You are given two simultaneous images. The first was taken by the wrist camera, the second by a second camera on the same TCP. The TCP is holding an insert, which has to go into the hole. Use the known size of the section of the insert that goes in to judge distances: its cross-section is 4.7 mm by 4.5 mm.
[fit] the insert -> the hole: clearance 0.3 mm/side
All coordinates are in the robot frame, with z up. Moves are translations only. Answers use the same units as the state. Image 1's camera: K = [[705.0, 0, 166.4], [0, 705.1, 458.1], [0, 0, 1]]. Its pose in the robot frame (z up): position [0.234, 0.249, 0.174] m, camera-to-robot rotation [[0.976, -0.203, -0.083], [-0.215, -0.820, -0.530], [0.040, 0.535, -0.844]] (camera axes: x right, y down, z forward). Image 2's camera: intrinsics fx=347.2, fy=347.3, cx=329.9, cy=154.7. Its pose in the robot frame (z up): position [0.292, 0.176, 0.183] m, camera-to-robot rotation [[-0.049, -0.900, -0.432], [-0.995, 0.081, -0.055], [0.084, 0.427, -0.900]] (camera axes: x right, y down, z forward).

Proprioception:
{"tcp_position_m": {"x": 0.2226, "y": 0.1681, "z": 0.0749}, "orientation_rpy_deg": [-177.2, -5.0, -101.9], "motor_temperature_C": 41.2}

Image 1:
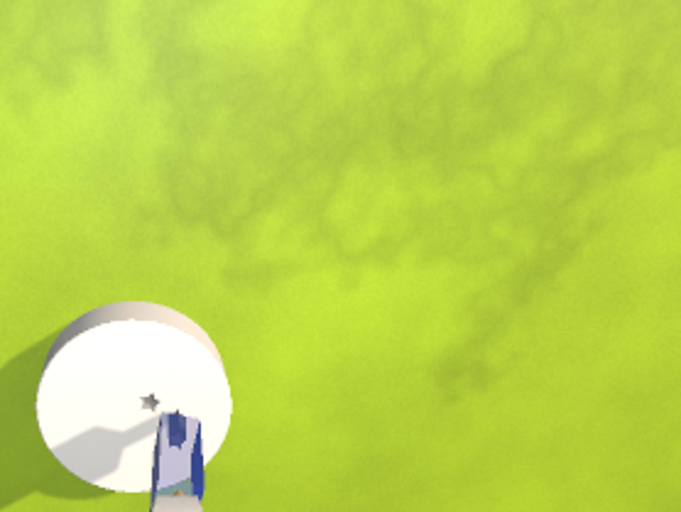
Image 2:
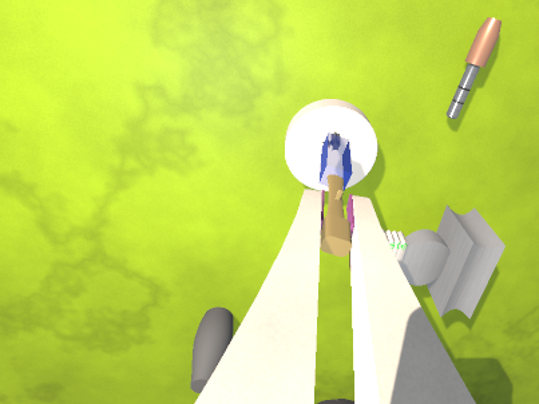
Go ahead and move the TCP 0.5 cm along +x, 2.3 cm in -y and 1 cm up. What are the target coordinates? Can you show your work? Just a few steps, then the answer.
Now at {"x": 0.2226, "y": 0.1681, "z": 0.0749}
Move by {"x": 0.0050, "y": -0.0230, "z": 0.0100}
x: 0.2226 + 0.0050 = 0.2276
y: 0.1681 - 0.0230 = 0.1451
z: 0.0749 + 0.0100 = 0.0849
=> {"x": 0.2276, "y": 0.1451, "z": 0.0849}
